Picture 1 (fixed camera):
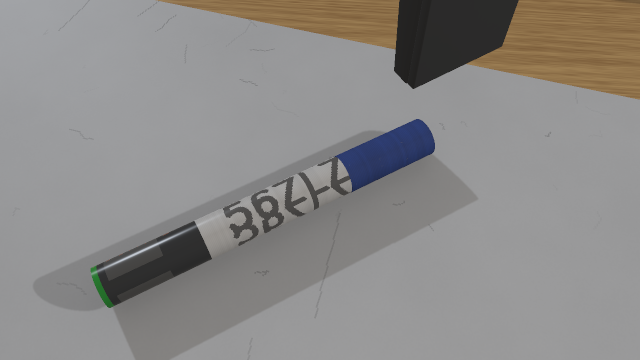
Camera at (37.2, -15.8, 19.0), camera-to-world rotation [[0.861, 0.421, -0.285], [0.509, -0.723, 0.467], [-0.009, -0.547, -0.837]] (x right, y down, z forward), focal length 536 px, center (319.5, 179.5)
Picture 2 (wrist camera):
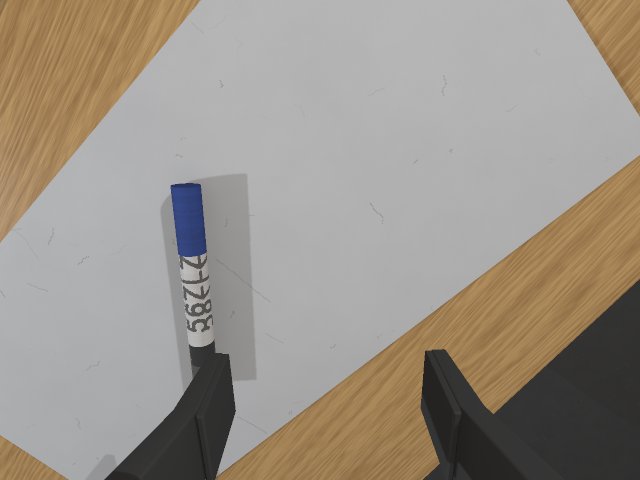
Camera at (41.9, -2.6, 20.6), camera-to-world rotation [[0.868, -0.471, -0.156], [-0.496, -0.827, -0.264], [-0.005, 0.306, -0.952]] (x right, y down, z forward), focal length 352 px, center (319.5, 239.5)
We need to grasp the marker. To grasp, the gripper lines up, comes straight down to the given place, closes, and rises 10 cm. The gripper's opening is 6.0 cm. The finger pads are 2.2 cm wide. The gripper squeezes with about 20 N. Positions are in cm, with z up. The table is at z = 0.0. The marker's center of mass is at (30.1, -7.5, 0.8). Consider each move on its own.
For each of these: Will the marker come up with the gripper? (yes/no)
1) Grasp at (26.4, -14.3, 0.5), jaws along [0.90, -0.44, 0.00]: yes
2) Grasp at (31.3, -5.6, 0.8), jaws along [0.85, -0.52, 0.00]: yes
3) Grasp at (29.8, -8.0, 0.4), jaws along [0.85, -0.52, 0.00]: yes
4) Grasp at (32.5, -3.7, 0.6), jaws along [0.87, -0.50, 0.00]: yes
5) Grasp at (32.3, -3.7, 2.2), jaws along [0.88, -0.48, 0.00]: no
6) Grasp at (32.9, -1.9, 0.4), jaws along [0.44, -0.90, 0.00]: yes
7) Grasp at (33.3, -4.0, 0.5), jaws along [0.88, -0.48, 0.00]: yes
